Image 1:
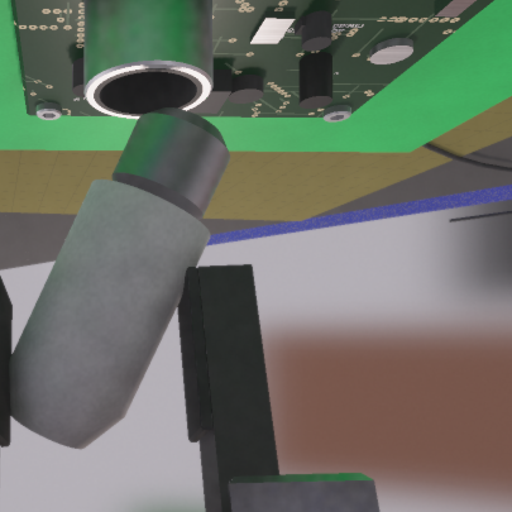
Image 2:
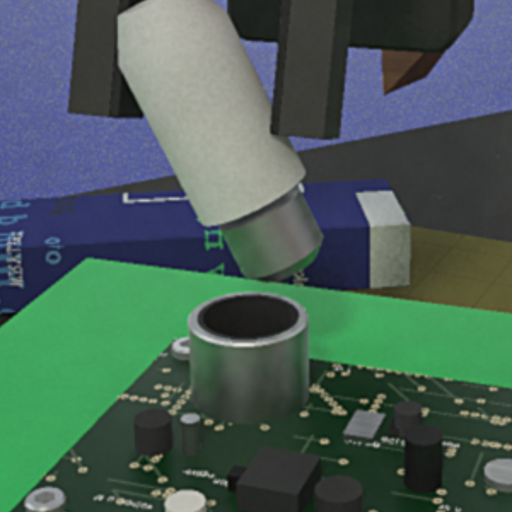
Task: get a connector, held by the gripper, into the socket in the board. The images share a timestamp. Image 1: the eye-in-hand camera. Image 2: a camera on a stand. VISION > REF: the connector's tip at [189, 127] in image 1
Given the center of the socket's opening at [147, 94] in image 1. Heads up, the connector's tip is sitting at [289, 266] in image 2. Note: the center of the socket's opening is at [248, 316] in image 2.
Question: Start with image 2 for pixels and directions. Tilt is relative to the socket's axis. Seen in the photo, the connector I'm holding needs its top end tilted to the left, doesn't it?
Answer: No
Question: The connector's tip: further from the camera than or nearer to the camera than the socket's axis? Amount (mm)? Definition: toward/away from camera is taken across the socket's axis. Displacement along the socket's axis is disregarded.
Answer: further, 3.5 mm
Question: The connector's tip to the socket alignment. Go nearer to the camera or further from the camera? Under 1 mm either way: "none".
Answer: nearer
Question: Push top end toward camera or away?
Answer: toward
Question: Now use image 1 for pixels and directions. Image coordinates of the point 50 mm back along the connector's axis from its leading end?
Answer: [51, 421]
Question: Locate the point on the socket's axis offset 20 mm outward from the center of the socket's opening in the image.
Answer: [148, 216]
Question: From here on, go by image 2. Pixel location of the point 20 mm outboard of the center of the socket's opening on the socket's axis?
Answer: [244, 208]
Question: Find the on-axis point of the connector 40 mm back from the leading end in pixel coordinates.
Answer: [184, 60]
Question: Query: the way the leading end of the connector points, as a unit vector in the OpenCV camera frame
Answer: [0.43, 0.88, 0.22]
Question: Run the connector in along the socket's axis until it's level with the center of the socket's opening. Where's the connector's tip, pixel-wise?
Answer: [289, 306]
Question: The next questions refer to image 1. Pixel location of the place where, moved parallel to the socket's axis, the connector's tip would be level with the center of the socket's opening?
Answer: [189, 77]
